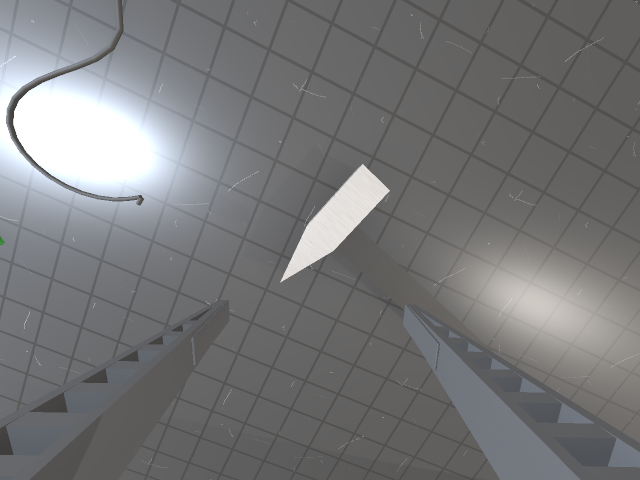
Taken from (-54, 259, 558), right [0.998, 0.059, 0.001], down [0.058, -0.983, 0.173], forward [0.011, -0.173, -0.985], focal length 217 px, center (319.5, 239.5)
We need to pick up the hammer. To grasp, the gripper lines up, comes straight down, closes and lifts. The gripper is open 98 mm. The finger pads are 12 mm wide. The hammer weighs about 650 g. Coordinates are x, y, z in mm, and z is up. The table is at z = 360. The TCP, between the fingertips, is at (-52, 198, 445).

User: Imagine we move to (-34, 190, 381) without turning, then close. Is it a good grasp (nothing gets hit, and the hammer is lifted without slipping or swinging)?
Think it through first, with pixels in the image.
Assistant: Open fingertips: (281, 283) and (394, 285)
Their height above the table: 21 mm
Way in: a finger hits the hammer at (396, 279).
Answer: No.

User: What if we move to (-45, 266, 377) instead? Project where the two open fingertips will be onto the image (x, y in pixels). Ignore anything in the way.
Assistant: (270, 192) and (390, 195)

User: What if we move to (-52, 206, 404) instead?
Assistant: (252, 273) and (383, 276)
